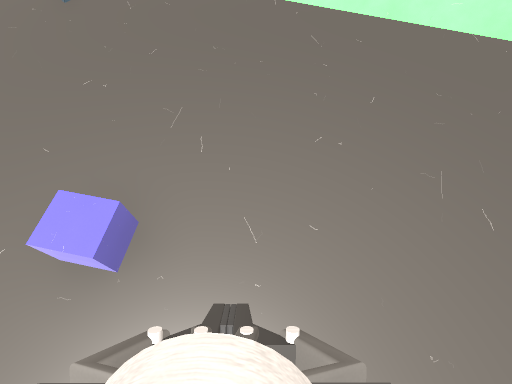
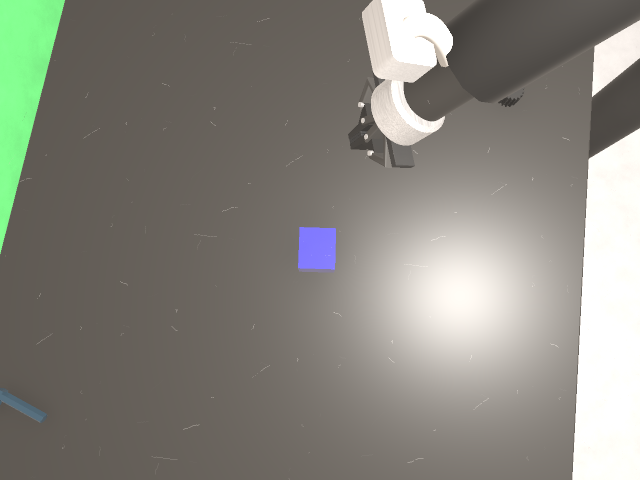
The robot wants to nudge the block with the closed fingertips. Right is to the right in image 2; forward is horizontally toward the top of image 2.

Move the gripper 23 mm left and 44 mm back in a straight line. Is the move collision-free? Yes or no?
Yes
